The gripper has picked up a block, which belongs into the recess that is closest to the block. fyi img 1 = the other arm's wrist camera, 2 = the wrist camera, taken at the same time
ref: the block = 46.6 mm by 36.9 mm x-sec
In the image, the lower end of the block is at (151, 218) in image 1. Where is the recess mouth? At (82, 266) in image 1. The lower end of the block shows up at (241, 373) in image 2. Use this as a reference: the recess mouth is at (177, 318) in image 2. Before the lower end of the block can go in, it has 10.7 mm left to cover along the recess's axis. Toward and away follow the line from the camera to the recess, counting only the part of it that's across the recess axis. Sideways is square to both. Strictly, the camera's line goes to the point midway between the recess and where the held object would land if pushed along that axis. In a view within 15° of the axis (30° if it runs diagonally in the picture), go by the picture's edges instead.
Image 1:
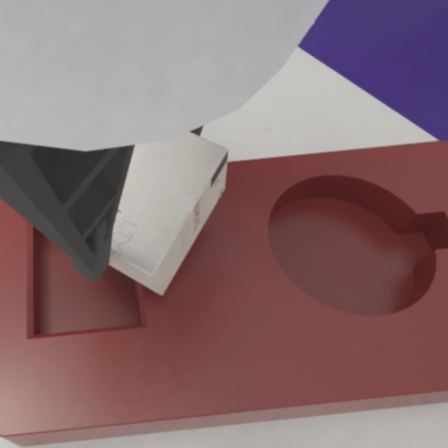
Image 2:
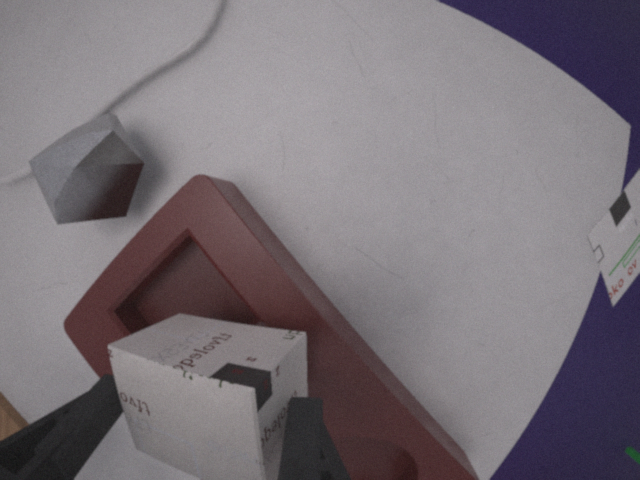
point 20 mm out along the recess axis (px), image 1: (77, 241)
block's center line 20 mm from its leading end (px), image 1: (144, 200)
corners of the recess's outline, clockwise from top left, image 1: (31, 217), (126, 207), (141, 322), (32, 333)
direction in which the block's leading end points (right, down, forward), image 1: [0.19, 0.32, 0.93]
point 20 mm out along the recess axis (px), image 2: (151, 338)
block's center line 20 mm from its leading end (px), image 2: (209, 402)
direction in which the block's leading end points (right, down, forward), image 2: [0.26, -0.09, 0.96]
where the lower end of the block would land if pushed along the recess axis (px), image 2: (248, 359)
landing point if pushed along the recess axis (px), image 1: (150, 232)
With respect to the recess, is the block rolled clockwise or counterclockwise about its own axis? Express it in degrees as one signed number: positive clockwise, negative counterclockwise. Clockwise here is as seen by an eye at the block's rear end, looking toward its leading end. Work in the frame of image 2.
39
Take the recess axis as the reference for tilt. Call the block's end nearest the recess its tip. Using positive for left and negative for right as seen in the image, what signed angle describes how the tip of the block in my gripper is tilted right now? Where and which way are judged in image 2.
-12°
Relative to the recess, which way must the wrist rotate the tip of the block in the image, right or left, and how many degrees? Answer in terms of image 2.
Left, 12 degrees
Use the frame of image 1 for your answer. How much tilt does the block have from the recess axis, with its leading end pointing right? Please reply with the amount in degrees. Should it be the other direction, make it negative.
9
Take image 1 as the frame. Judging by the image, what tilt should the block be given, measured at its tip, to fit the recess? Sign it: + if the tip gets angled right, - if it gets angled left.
-9°
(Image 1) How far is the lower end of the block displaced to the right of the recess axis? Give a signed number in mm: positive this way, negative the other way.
27
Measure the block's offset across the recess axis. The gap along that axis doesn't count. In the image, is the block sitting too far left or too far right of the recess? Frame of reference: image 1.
Right
